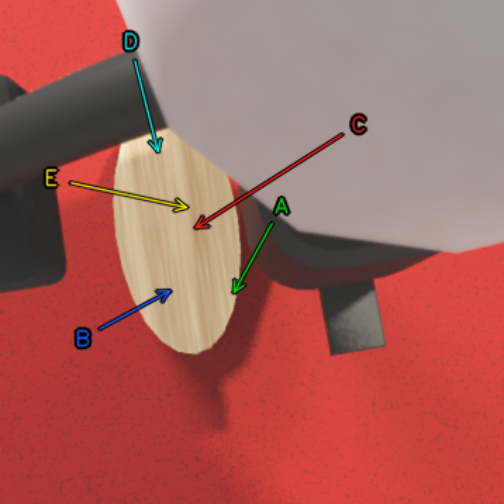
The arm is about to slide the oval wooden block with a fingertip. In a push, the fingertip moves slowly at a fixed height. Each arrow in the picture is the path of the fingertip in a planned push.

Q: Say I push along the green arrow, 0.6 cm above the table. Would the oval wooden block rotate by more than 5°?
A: Yes.
